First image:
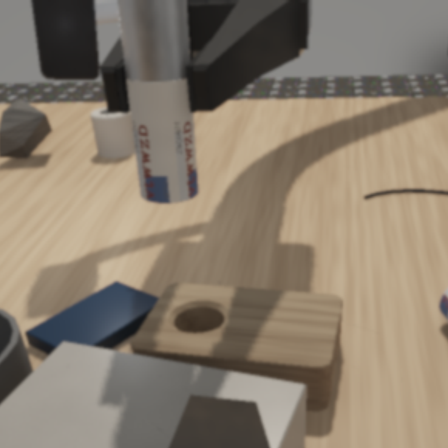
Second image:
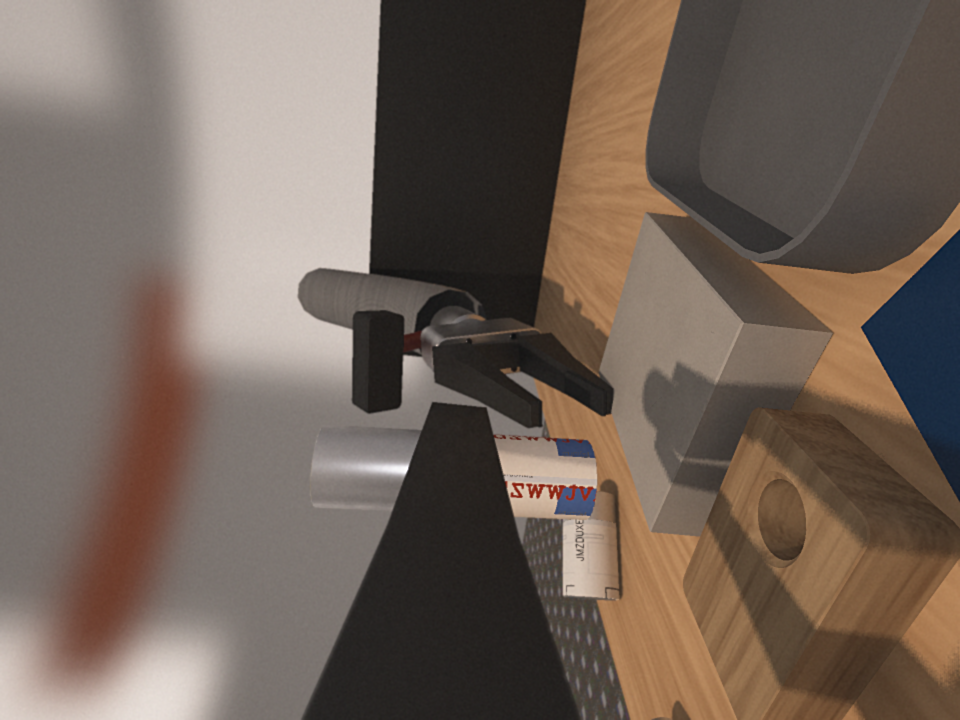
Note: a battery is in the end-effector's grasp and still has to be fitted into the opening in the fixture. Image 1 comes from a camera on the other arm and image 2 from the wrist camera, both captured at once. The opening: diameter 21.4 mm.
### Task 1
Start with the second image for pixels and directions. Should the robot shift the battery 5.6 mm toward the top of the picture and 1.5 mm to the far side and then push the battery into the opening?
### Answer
No. That move goes the wrong way. Tilt the battery's rear end 2 degrees toward the top of the picture, pivoting on its tip. Shift the battery 5.6 mm toward the bottom of the picture and 1.5 mm to the far side. Then push it straight in.
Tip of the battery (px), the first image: (169, 194)
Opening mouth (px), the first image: (198, 316)
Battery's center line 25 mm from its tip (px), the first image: (163, 121)
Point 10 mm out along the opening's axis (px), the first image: (196, 295)
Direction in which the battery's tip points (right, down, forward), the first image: [0.02, 0.81, 0.58]
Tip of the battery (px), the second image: (585, 479)
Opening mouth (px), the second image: (774, 518)
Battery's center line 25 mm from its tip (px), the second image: (493, 474)
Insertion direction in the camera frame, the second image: [0.99, 0.11, 0.05]
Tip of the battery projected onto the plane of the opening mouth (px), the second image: (776, 497)
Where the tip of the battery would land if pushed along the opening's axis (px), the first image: (185, 318)
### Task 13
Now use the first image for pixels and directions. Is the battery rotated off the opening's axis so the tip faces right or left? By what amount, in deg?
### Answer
2 degrees left
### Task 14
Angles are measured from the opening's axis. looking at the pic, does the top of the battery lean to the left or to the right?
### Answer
right
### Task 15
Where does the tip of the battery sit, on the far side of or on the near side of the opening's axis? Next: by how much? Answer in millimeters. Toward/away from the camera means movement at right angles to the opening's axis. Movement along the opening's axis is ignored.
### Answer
0.3 mm to the near side
